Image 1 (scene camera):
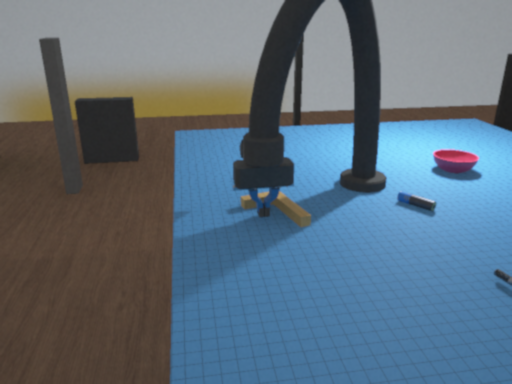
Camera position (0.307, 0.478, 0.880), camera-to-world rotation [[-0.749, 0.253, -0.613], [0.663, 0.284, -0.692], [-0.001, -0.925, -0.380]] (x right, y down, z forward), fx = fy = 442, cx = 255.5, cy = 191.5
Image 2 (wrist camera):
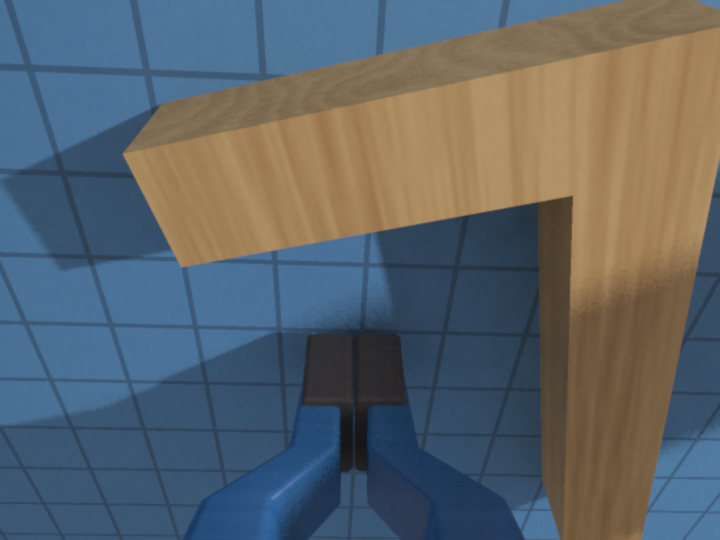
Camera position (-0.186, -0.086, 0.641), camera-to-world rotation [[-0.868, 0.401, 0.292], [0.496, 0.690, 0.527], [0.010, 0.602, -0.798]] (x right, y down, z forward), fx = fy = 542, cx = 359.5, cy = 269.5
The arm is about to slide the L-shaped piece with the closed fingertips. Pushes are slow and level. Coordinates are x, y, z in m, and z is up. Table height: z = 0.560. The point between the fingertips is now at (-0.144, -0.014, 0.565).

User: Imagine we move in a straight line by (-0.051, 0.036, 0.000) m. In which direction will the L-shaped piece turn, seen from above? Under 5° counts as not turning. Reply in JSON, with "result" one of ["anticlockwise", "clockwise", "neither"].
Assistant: {"result": "anticlockwise"}

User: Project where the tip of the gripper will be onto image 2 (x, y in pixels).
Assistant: (646, 388)
